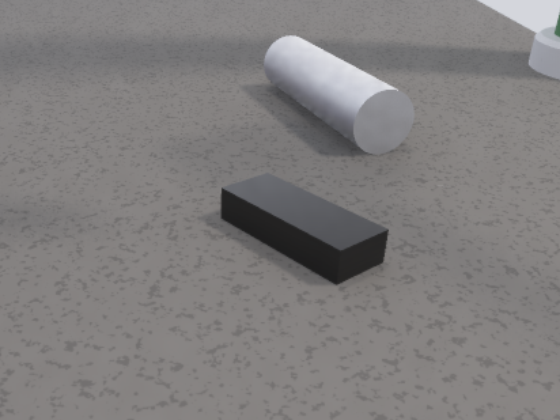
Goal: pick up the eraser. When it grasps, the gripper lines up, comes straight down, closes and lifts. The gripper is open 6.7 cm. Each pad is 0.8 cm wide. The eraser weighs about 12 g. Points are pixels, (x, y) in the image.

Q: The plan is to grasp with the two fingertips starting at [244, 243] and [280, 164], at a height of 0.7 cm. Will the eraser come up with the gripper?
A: Yes
